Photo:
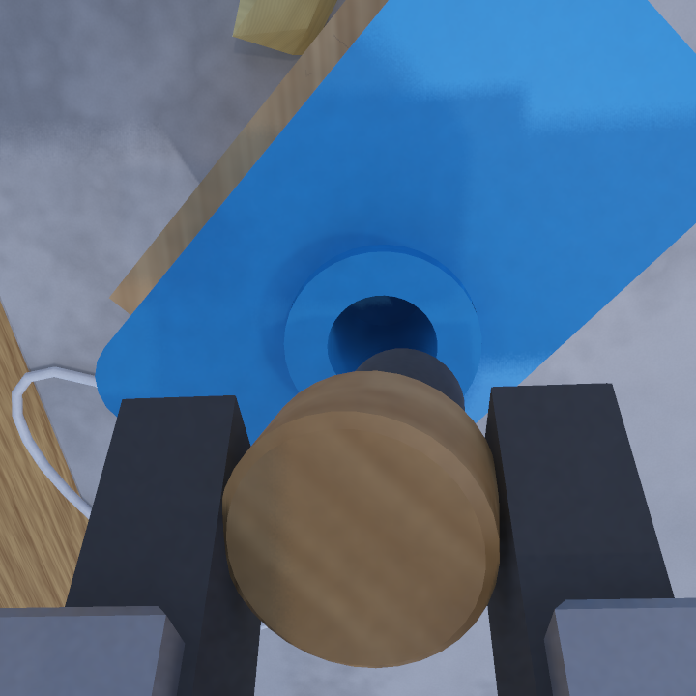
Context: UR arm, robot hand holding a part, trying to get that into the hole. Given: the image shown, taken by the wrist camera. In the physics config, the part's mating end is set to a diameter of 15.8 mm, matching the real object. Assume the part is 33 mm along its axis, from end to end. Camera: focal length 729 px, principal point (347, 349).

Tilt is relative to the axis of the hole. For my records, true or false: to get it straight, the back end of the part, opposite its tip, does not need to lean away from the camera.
False
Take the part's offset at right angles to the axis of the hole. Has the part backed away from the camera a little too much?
No
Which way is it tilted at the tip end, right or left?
right
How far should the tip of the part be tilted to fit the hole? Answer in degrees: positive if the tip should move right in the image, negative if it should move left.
-8°
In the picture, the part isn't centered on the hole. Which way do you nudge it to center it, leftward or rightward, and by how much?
Leftward, 2.6 mm
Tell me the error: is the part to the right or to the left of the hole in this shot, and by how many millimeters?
To the right, 2.6 millimeters
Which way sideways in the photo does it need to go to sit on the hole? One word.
left
